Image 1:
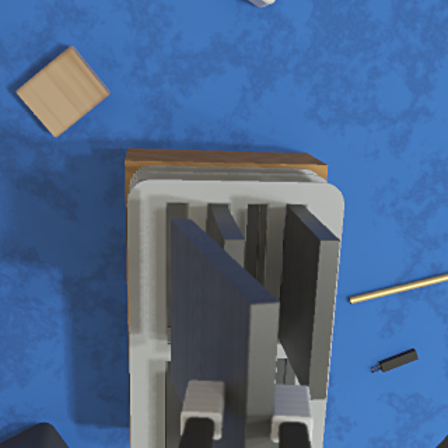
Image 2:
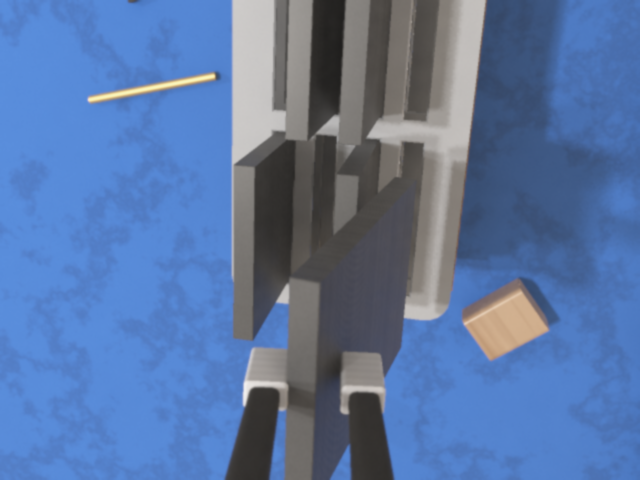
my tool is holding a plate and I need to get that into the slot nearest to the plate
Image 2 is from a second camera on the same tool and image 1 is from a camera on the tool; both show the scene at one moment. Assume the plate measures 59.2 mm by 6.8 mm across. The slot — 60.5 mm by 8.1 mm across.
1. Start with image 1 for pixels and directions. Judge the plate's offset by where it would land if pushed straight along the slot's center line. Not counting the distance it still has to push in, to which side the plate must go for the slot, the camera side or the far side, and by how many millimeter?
To the far side, 3.1 mm.
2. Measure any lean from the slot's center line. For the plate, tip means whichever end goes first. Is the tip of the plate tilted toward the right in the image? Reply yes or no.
no
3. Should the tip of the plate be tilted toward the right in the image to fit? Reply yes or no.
yes
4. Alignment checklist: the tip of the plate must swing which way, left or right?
right
